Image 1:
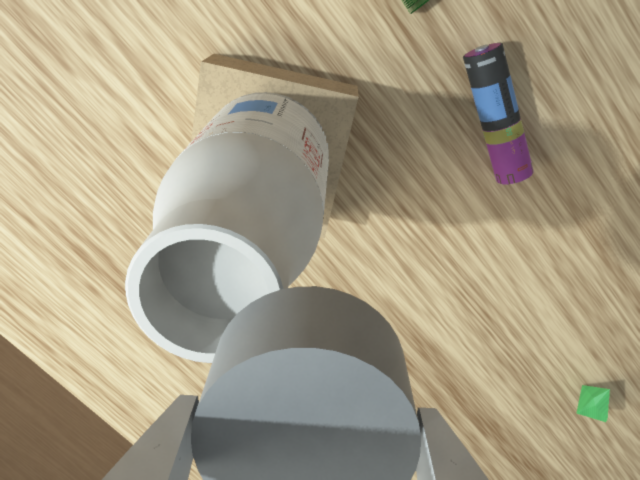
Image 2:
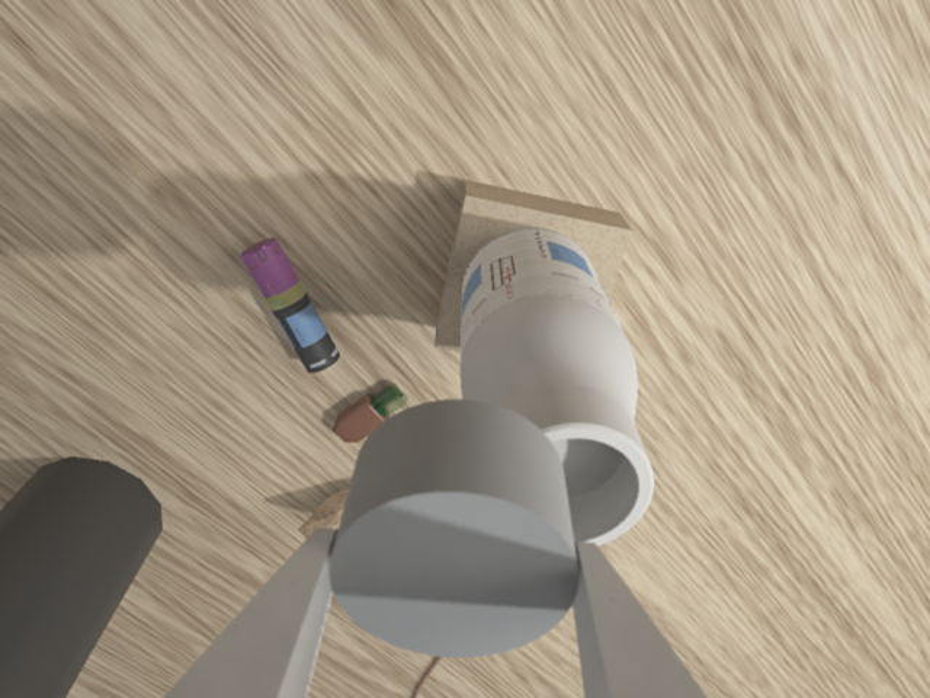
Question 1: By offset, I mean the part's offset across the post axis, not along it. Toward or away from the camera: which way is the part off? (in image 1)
Away from the camera
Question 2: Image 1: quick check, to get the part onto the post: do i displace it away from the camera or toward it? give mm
toward the camera, 6 mm
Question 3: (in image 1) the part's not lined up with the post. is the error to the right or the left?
to the right
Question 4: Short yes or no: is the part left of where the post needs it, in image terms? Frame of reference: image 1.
No
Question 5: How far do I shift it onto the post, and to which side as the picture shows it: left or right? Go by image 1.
31 mm to the left
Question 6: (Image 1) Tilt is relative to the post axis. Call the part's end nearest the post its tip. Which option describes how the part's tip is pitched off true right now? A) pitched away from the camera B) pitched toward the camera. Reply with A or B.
A
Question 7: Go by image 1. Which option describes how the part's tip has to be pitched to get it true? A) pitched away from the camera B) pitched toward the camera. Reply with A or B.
B
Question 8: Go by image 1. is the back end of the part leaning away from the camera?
no
